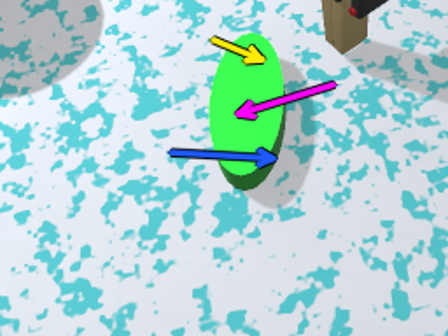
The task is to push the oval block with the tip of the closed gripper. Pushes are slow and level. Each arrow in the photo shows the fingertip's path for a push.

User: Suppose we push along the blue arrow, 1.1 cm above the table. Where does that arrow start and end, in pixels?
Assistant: From (171, 152) to (273, 158)

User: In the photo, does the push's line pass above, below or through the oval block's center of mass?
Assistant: Below it

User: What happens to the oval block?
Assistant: It slides, and turns counterclockwise by about 45° (seen from above).
